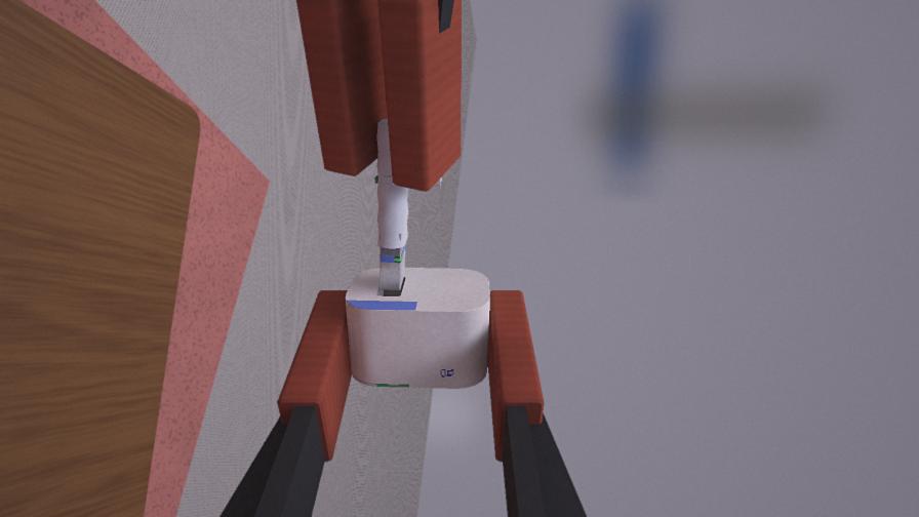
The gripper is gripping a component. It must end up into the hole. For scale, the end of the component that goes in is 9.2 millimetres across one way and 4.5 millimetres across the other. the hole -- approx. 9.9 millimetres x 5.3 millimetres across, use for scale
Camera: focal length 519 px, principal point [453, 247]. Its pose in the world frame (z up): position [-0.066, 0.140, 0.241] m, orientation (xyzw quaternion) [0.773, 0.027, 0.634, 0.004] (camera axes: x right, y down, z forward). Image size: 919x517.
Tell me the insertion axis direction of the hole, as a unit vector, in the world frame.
[0.39, -0.92, -0.04]
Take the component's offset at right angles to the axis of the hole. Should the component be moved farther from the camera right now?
No
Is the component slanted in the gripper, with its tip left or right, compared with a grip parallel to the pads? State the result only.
Right
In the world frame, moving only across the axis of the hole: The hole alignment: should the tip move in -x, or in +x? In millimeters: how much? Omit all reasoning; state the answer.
-x, 1 mm
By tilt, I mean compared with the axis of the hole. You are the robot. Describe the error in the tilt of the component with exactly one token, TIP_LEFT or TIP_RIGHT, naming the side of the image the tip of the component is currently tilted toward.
TIP_LEFT
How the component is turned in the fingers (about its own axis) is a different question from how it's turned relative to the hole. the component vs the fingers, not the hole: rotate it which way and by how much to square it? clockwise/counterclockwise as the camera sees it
clockwise, 21°
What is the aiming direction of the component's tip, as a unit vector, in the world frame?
[0.37, -0.93, -0.08]
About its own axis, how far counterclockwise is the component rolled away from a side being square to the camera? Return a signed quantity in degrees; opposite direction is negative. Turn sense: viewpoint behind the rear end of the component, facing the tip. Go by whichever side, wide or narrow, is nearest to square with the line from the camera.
-7
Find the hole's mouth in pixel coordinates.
[391, 286]
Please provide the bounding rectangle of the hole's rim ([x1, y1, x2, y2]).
[375, 276, 406, 296]
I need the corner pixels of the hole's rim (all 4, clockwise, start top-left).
[383, 276], [406, 276], [400, 296], [375, 296]
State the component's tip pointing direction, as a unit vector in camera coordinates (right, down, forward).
[-0.05, 0.94, 0.35]
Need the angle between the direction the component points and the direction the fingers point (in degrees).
16°
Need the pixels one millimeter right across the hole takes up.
4.6
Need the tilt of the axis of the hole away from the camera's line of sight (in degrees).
64°
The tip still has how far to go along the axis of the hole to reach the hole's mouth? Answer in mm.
0 mm
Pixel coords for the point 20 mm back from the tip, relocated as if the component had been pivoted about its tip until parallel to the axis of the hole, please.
[389, 194]
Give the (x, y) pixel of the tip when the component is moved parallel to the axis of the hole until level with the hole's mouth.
[392, 283]
